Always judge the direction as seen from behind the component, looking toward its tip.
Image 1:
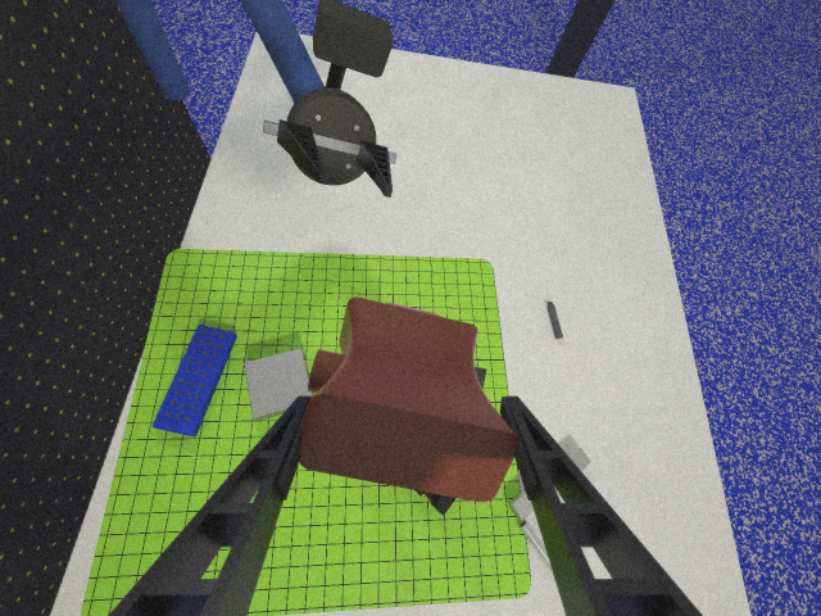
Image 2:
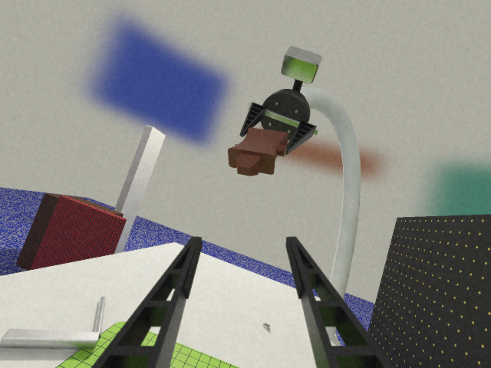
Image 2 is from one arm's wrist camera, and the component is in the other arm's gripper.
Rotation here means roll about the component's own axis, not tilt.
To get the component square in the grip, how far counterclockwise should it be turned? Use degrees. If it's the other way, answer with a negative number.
+15

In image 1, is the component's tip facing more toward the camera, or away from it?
Away

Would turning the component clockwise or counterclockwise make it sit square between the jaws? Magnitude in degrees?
Counterclockwise, 15°
